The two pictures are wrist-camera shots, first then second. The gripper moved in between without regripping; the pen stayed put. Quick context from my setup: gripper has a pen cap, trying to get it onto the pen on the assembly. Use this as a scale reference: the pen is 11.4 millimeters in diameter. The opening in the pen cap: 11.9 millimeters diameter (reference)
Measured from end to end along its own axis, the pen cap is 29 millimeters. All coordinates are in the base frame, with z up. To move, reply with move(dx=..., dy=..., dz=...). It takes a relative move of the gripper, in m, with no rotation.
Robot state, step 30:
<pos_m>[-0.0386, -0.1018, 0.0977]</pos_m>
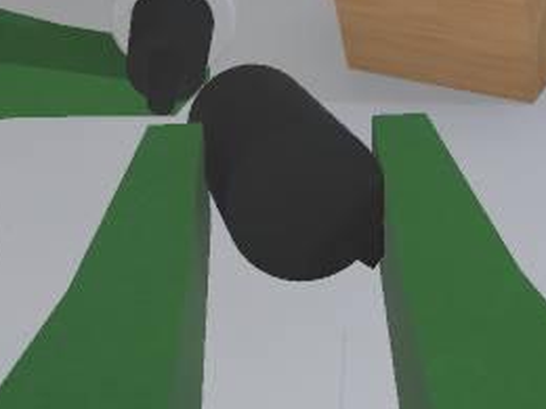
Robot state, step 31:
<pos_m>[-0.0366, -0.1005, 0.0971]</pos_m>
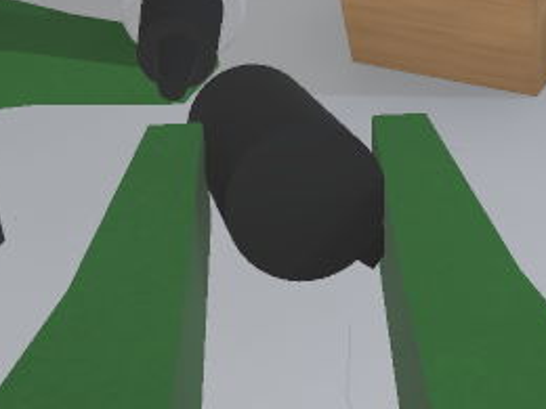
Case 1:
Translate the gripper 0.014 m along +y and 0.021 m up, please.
move(dx=0.0000, dy=0.0140, dz=0.0210)
